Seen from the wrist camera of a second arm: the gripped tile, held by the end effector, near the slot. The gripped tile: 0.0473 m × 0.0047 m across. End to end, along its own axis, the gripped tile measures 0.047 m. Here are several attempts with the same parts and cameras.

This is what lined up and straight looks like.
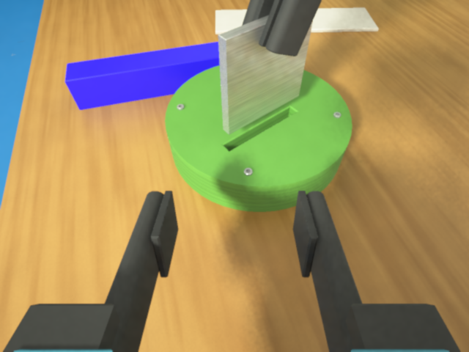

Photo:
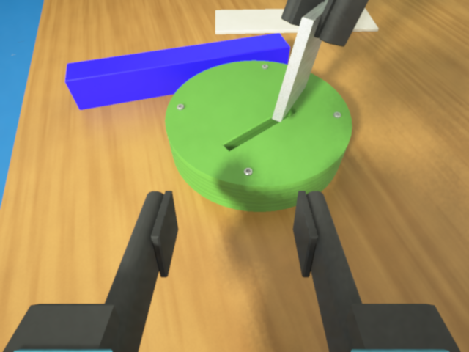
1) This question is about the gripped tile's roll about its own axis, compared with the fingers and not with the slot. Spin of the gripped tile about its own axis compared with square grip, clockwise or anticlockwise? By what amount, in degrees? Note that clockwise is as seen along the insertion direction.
26 degrees anticlockwise

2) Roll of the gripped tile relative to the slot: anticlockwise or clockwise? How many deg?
26 degrees anticlockwise

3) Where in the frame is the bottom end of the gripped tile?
(290, 101)

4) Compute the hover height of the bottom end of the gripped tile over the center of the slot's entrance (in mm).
7

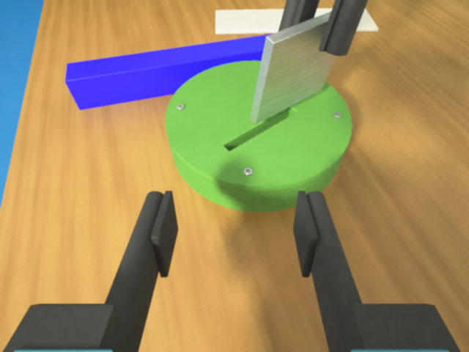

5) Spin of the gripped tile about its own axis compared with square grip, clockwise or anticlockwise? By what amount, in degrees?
21 degrees clockwise

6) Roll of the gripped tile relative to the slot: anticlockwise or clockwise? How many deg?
2 degrees clockwise

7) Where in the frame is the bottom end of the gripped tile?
(287, 103)

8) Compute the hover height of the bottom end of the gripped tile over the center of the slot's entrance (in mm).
8

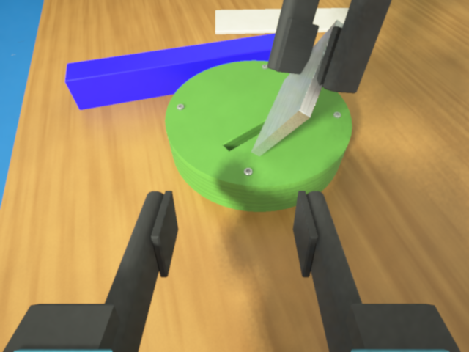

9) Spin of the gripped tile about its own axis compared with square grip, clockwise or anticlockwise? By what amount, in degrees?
31 degrees anticlockwise

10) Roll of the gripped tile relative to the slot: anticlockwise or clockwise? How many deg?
31 degrees anticlockwise

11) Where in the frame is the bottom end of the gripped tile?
(272, 116)

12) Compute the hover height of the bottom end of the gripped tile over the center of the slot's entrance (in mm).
8

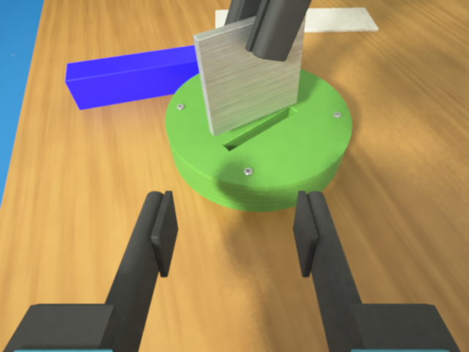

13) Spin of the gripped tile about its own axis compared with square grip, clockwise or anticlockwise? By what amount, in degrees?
10 degrees clockwise

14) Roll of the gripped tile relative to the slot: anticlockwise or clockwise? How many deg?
10 degrees clockwise

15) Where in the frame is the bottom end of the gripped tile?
(254, 116)

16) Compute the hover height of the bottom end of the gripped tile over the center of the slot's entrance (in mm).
12

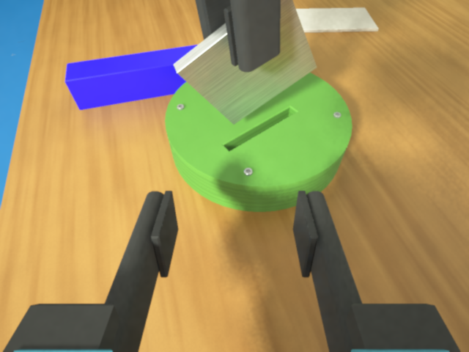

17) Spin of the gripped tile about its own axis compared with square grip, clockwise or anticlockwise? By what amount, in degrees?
18 degrees clockwise

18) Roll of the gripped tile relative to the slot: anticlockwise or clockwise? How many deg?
18 degrees clockwise

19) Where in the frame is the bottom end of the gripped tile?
(271, 94)

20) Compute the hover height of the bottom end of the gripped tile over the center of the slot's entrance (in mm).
21

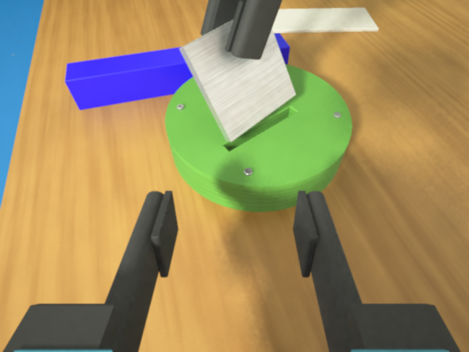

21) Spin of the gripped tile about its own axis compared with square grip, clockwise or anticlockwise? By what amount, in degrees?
2 degrees anticlockwise

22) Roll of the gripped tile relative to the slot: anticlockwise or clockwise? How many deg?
3 degrees anticlockwise

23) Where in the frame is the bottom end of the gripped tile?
(262, 117)

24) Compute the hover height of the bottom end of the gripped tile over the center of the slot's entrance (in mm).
7

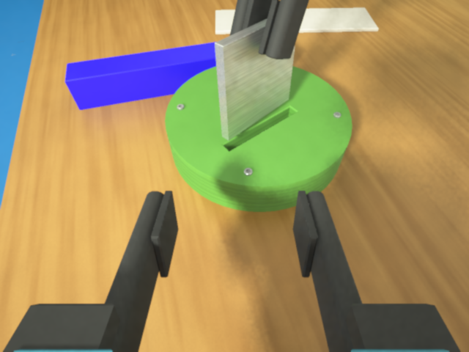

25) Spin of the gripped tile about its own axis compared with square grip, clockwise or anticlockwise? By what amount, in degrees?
10 degrees clockwise

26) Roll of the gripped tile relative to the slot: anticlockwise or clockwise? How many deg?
7 degrees anticlockwise

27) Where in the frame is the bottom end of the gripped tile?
(257, 117)

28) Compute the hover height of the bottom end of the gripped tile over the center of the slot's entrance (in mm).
5
